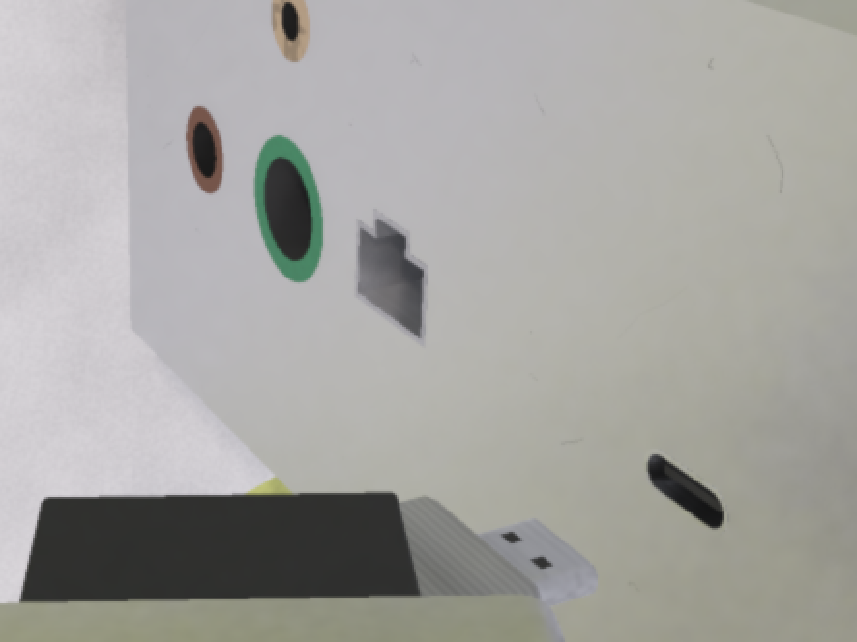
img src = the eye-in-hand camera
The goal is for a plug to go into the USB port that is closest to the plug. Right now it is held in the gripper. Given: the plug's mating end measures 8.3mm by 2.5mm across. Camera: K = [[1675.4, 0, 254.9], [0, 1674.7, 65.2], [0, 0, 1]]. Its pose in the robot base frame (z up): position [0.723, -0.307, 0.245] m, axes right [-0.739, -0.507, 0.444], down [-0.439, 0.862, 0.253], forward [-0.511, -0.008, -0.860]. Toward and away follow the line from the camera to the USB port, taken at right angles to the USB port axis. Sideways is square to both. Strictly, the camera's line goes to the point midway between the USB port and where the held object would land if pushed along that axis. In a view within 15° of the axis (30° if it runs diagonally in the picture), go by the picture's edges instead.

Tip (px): (564, 554)
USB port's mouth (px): (684, 490)
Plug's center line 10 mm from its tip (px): (445, 589)
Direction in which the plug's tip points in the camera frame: [0.90, -0.12, 0.43]
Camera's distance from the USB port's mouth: 13.7 cm
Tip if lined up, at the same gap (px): (534, 533)
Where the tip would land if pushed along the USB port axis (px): (716, 509)

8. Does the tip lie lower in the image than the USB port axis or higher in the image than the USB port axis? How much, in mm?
Lower, 1.9 mm

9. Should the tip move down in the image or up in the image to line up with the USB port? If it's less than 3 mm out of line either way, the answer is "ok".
ok

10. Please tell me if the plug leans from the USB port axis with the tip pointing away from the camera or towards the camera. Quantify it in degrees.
0 deg

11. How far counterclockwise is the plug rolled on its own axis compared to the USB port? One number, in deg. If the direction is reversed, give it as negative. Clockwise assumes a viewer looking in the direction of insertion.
1

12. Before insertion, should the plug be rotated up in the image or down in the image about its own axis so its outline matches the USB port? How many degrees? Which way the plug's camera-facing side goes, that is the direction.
Down, 1 deg

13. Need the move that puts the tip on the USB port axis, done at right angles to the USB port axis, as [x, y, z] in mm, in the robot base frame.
[-0.2, 0.3, -3.6]

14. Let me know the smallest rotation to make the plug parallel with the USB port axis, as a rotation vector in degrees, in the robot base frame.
[0, 0, 0]

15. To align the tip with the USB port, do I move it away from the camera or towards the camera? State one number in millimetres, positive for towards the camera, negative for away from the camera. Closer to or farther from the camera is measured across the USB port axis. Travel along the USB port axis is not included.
-3.0

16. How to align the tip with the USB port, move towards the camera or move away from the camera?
Away

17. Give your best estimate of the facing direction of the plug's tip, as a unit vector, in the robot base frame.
[-0.83, -0.56, 0.00]
